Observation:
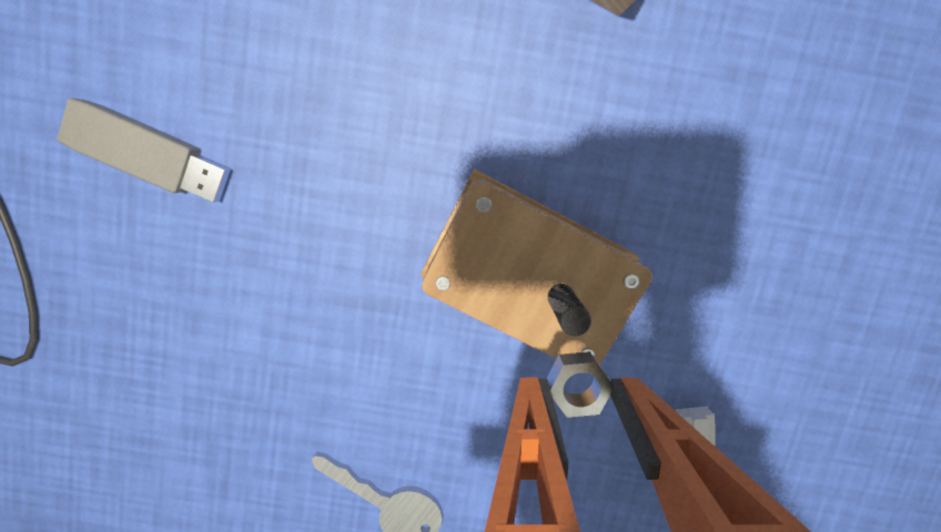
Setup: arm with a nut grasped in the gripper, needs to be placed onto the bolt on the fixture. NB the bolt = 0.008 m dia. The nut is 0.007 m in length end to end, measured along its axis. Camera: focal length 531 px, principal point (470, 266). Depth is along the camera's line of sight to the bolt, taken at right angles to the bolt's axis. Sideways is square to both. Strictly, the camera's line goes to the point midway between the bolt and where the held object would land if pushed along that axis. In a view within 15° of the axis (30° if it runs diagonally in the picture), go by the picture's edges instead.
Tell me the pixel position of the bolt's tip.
(575, 322)
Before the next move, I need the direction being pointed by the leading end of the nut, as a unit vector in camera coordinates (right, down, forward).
[0.00, -0.21, 0.98]
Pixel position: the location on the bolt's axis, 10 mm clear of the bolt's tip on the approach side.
(584, 335)
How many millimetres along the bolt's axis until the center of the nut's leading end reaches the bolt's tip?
8.2 mm
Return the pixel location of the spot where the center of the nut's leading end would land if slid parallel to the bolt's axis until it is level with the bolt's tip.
(569, 364)
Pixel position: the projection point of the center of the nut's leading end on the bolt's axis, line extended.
(582, 333)
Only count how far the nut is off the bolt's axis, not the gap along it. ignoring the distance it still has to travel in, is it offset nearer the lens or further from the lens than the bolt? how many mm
further from the lens, 9.4 mm
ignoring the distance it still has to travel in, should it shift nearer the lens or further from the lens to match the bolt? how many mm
nearer the lens, 9.4 mm
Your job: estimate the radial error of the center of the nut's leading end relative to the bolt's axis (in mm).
11.2
